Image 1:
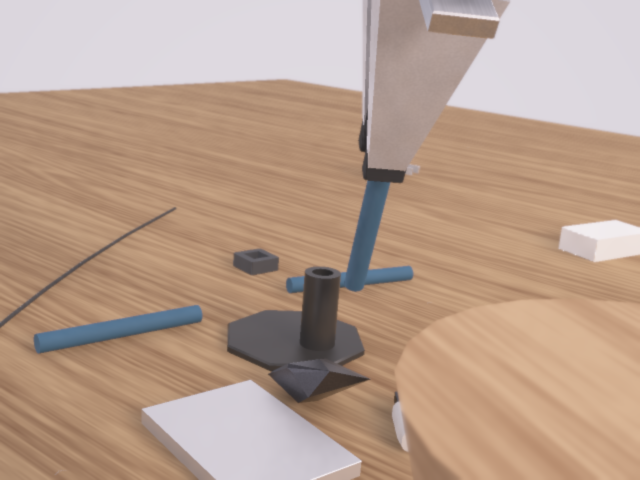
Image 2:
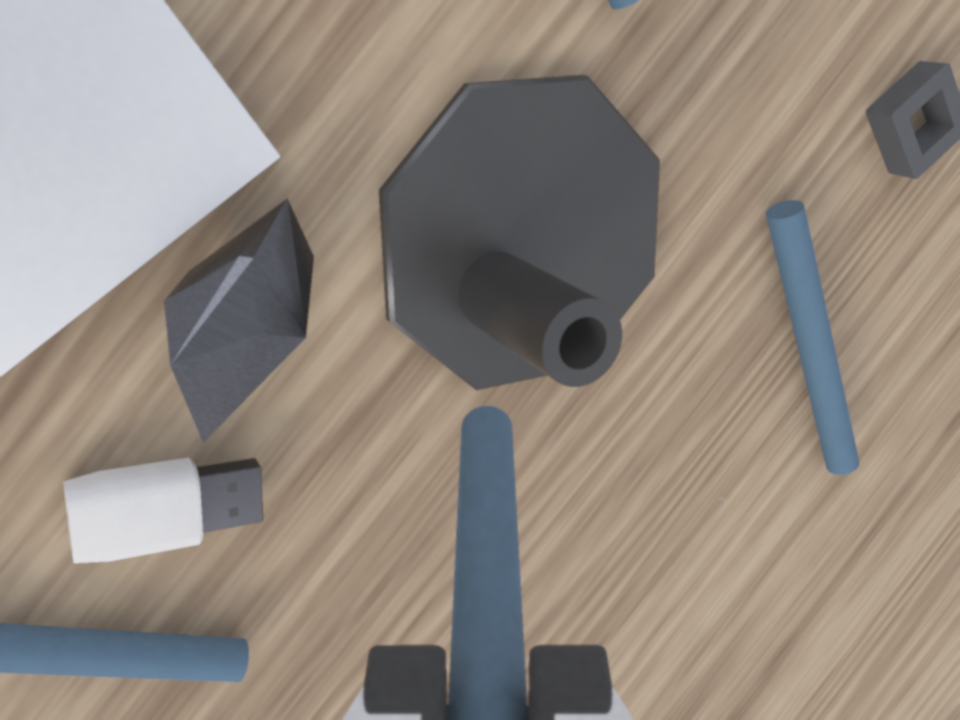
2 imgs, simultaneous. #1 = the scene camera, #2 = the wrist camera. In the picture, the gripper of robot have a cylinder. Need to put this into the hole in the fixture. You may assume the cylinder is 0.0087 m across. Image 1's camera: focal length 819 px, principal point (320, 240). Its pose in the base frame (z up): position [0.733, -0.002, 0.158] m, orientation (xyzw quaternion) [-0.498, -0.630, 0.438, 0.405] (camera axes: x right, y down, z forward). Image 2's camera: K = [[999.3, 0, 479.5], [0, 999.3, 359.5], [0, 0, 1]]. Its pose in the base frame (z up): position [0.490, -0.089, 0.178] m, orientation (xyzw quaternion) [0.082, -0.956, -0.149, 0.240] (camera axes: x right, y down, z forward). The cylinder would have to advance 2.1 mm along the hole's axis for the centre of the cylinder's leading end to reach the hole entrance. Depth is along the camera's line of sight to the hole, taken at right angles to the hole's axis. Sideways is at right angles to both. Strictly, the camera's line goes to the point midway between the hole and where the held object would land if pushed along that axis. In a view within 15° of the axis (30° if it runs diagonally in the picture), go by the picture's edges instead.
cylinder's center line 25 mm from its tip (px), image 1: (364, 241)
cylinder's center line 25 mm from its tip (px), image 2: (487, 507)
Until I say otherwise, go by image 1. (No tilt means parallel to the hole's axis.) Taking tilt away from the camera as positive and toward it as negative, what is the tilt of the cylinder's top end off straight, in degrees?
-25.6°
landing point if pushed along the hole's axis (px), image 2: (481, 424)
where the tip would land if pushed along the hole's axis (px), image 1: (353, 288)
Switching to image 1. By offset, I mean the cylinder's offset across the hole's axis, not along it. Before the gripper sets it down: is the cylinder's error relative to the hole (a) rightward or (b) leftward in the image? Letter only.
a
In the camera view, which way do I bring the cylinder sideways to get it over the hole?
To the left
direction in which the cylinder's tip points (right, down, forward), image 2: [0.00, -0.39, 0.92]
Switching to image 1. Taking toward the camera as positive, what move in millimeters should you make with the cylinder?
-18.0 mm
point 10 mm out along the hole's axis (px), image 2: (614, 362)
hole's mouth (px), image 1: (322, 272)
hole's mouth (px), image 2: (583, 343)
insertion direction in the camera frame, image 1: [-0.07, 0.95, 0.29]
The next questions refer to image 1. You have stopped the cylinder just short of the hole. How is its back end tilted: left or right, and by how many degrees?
Right, 5.4°
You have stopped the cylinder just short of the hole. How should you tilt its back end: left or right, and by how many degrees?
Left, 5.4°
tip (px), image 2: (486, 428)
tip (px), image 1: (354, 284)
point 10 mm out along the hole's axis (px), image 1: (324, 251)
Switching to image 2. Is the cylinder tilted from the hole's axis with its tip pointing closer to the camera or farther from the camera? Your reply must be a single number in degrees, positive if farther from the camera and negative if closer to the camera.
+19.0
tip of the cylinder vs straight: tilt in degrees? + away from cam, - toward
+19.0°
